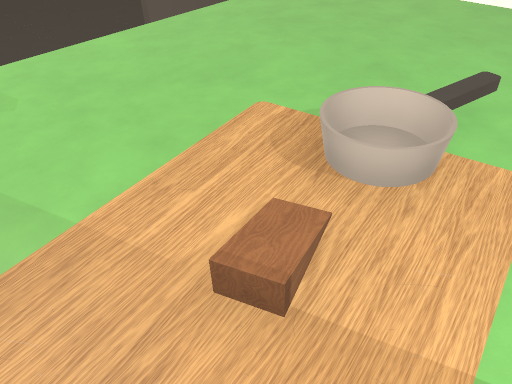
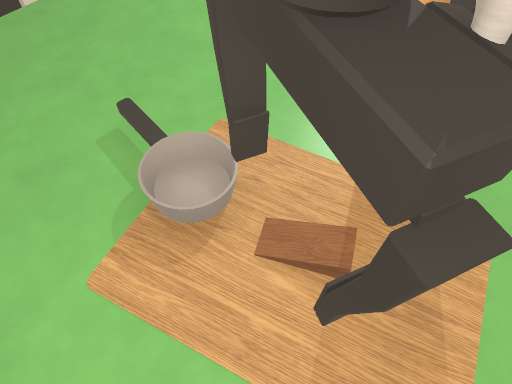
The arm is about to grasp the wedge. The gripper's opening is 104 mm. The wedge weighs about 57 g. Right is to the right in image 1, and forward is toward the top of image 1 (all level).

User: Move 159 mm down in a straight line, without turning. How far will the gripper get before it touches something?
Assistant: All the way
